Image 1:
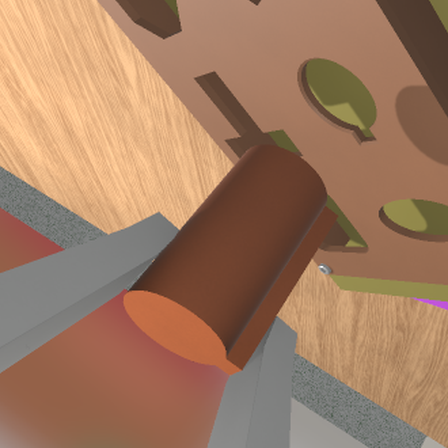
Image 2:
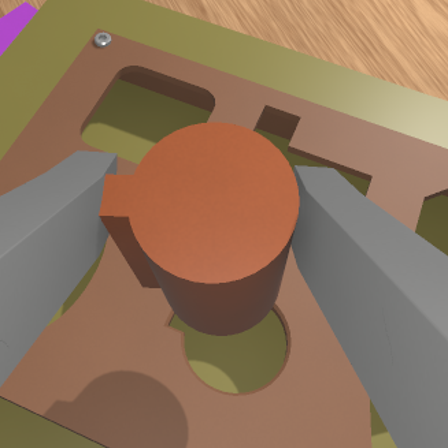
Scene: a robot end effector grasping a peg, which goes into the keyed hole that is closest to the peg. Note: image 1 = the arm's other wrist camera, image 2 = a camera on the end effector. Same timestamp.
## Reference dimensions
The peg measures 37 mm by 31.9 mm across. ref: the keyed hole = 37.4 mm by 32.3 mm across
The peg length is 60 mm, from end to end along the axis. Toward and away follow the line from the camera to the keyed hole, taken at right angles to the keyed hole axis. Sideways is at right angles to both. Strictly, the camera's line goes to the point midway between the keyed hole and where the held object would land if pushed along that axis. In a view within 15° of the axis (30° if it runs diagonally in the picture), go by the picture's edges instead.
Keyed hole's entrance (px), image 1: (336, 97)
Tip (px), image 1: (284, 181)
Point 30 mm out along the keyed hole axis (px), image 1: (286, 152)
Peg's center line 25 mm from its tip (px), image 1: (244, 235)
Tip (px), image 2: (221, 275)
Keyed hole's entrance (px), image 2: (236, 338)
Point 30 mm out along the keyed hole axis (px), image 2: (242, 304)
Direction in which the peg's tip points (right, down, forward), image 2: [0.03, 0.42, 0.91]
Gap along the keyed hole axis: 35.3 mm
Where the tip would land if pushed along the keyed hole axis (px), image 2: (217, 319)
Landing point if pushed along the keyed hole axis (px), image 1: (342, 115)
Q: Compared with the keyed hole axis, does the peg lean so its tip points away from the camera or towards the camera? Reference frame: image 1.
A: Away
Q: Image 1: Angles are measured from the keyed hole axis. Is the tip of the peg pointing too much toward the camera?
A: No
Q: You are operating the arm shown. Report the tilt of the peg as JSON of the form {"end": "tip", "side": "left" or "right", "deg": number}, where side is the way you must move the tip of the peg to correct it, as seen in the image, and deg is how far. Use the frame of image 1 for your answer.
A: {"end": "tip", "side": "right", "deg": 4}
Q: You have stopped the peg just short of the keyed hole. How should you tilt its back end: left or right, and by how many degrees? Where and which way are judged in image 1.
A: Left, 4°
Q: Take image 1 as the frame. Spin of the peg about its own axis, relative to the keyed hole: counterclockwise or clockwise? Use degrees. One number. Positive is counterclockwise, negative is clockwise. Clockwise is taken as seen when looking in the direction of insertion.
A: 20
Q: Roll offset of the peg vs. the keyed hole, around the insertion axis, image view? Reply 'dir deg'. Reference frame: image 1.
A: ccw 20
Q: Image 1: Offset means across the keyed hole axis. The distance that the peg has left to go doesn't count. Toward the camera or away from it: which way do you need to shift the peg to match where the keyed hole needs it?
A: Toward
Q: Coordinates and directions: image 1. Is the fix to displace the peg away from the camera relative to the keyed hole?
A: No
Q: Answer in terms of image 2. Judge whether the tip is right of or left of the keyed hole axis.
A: Left
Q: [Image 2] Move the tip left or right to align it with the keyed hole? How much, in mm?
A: 6.8 mm right
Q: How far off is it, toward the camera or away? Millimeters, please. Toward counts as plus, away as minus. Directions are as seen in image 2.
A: -5.0 mm
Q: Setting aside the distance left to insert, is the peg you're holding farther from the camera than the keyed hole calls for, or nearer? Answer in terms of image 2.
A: Farther
